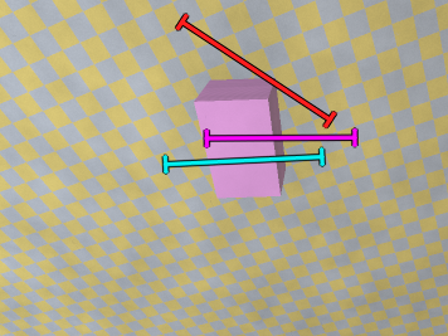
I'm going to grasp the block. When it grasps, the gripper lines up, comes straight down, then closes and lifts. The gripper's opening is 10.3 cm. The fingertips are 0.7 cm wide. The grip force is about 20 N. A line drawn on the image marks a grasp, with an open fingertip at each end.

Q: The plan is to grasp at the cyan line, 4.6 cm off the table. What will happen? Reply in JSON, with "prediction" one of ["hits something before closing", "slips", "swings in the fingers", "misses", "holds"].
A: {"prediction": "misses"}
